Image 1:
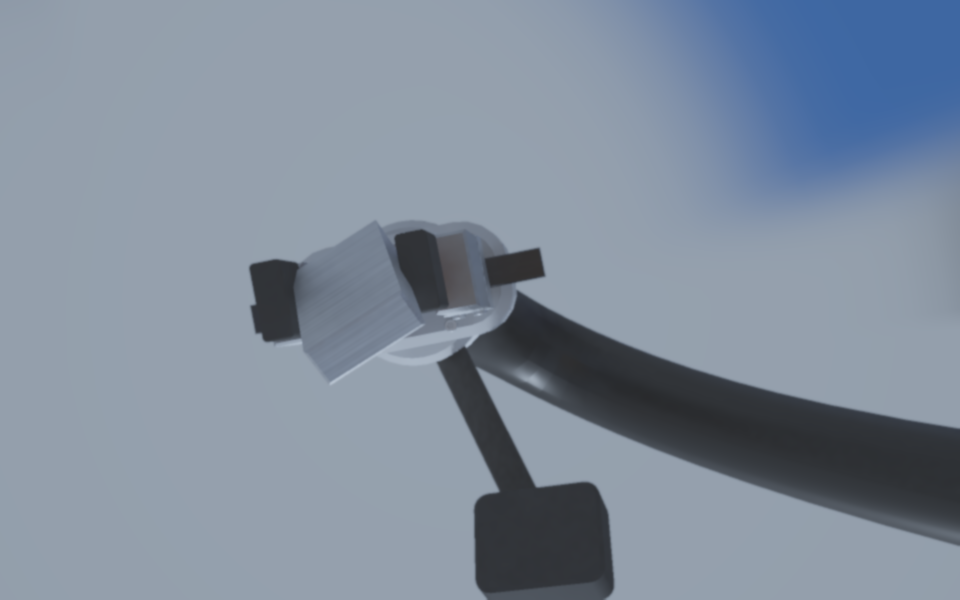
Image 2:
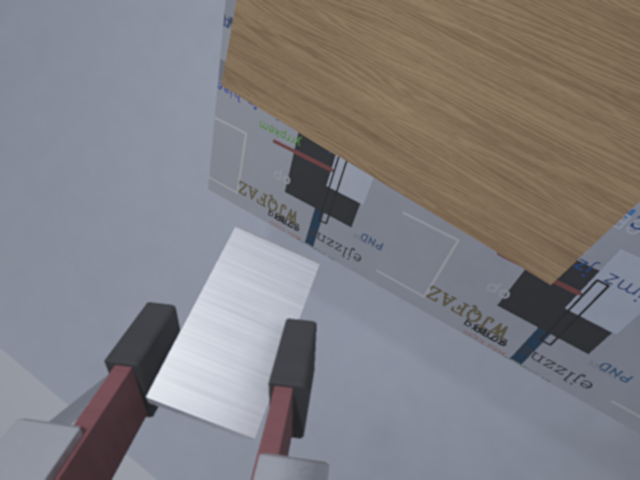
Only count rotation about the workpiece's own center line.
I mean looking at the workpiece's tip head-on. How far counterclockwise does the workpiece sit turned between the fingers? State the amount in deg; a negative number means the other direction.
18.4
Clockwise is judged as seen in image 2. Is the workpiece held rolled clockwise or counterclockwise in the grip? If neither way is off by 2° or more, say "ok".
clockwise
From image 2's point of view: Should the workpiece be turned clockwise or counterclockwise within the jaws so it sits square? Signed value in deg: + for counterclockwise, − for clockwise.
18.4
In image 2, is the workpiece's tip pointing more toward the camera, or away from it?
away
